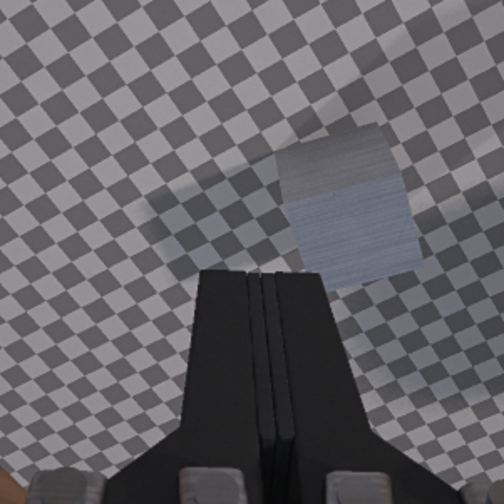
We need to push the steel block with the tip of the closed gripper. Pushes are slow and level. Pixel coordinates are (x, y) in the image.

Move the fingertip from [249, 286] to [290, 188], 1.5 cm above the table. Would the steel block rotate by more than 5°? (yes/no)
yes
